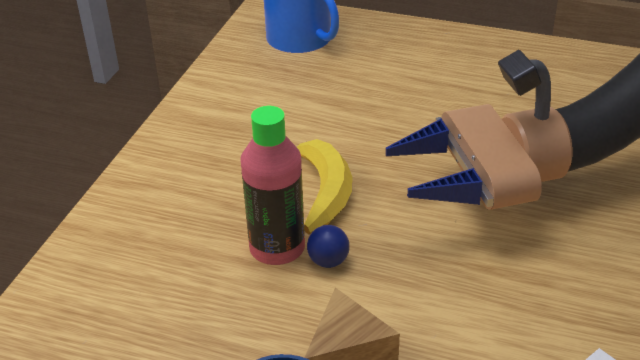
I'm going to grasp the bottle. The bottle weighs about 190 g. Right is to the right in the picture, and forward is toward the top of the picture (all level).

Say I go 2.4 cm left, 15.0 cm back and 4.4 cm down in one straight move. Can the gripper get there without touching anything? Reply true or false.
false
